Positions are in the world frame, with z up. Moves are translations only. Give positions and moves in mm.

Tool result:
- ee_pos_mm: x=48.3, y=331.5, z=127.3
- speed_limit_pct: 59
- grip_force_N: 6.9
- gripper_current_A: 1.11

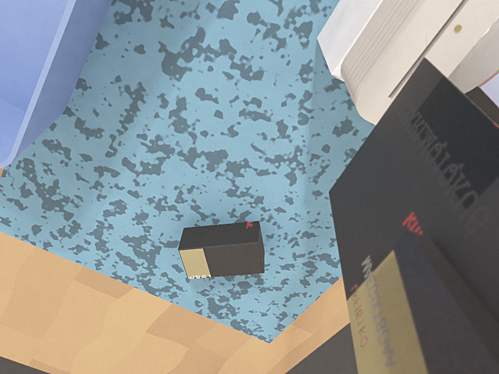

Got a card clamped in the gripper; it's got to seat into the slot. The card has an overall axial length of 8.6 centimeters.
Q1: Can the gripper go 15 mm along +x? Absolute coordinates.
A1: x=63.3, y=331.5, z=127.3
